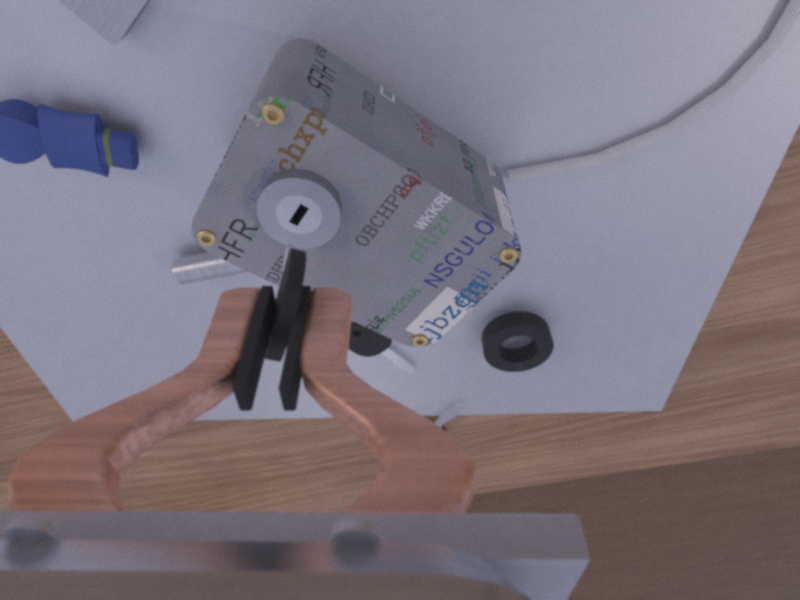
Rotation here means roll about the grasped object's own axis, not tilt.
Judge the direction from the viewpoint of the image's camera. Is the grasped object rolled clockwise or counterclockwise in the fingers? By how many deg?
18.9° clockwise
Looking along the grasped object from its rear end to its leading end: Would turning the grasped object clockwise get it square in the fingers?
no
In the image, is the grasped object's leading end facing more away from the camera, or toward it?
away
